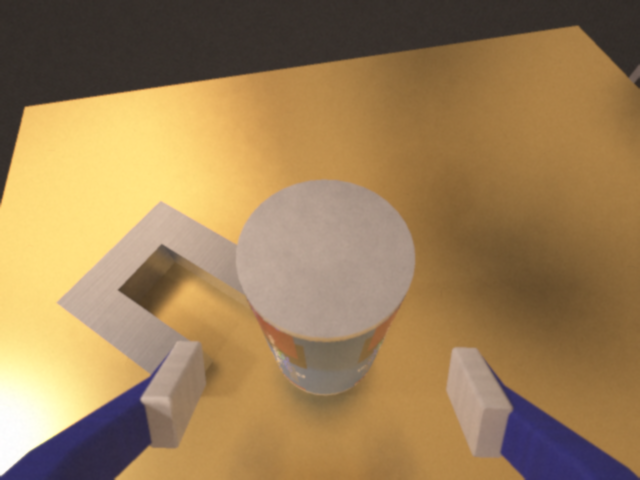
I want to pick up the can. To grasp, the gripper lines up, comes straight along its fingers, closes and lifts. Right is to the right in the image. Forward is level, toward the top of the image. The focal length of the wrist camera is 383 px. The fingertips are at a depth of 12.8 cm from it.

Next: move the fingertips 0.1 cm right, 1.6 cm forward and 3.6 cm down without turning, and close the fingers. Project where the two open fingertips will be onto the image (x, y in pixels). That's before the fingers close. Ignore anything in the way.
(233, 344) and (420, 349)

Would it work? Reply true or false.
false

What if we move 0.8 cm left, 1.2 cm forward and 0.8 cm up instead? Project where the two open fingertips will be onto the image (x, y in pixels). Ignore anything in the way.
(180, 321) and (426, 327)
